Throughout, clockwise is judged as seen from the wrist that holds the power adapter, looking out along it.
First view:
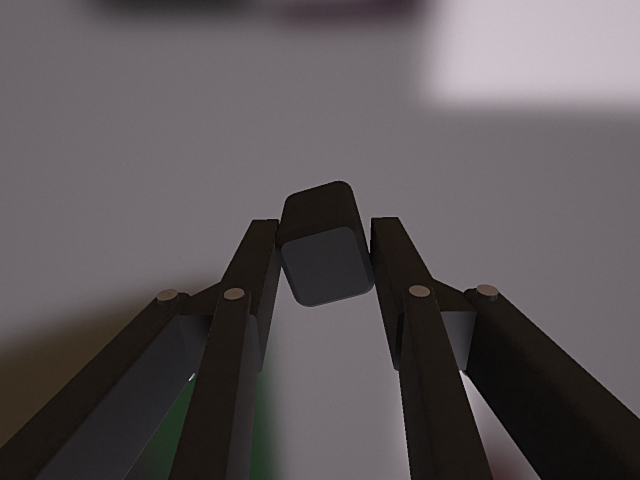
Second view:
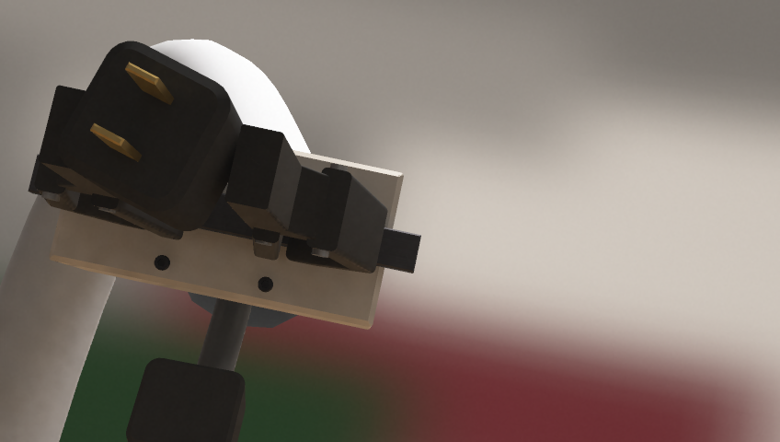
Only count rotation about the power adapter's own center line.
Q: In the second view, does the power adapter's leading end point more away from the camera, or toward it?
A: toward
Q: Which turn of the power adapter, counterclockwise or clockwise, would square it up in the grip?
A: clockwise
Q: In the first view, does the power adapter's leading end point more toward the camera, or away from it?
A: away
